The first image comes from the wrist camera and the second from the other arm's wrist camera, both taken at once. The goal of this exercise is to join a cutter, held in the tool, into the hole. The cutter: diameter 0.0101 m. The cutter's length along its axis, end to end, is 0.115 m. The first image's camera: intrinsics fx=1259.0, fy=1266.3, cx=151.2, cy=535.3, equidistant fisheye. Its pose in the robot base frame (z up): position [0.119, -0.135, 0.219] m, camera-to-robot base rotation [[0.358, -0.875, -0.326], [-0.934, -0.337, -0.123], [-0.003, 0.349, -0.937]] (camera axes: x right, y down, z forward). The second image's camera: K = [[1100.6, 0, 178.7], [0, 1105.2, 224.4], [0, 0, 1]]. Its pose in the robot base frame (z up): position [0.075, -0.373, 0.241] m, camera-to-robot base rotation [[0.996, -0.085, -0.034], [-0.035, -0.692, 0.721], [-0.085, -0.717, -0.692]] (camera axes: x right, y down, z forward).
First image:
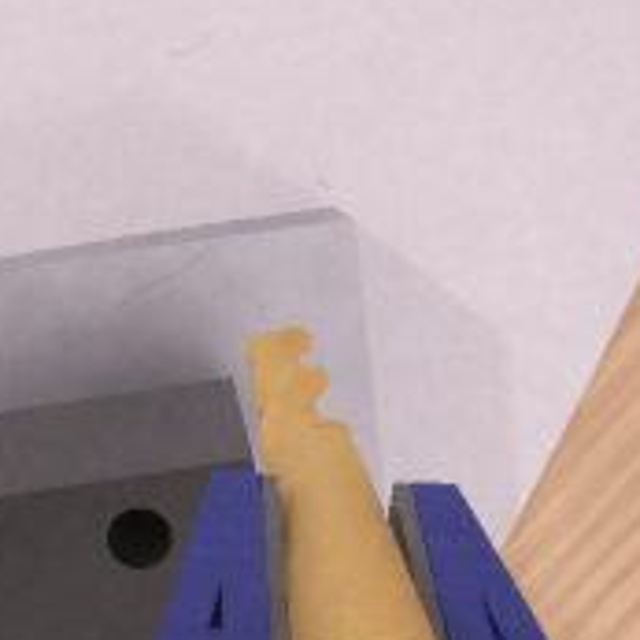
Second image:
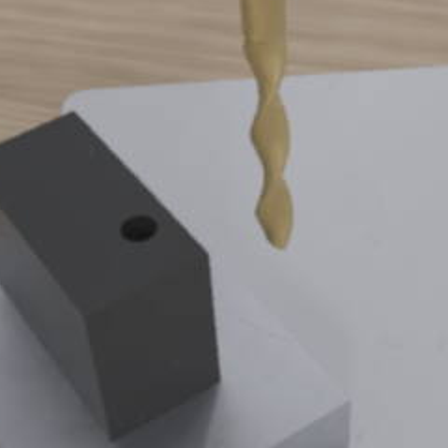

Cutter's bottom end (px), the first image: (279, 344)
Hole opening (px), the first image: (139, 538)
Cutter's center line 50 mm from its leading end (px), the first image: (305, 436)
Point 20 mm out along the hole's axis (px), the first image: (138, 588)
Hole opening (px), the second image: (138, 228)
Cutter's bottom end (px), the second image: (275, 238)
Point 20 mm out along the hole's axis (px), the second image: (130, 173)
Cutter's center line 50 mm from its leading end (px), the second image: (266, 81)
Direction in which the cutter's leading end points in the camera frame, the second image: [0.10, 0.74, 0.67]
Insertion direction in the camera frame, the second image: [0.08, 0.72, 0.69]
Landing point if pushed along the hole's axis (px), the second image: (275, 239)
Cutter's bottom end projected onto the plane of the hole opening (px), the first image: (279, 344)

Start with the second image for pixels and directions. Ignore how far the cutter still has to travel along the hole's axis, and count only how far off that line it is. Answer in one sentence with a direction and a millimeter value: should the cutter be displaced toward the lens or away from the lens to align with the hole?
It should be displaced 9.0 mm away from the lens.

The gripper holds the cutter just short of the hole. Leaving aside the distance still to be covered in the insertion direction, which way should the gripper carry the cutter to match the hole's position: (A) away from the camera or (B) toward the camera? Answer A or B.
A

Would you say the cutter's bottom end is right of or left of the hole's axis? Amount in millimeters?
Right, 36.2 mm

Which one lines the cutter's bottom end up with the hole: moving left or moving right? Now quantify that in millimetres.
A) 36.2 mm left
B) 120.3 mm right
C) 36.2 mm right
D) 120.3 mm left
A

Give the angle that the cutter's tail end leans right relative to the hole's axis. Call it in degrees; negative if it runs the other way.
-1

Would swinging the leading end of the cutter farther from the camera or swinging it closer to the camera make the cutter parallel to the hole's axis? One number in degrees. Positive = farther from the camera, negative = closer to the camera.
2

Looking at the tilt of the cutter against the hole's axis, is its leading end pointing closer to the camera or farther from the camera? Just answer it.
Closer

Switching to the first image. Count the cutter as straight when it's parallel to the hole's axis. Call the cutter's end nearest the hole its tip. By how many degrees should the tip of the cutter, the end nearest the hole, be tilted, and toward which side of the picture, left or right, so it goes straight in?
2° to the left

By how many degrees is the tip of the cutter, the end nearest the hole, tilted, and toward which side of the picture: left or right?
2° to the right
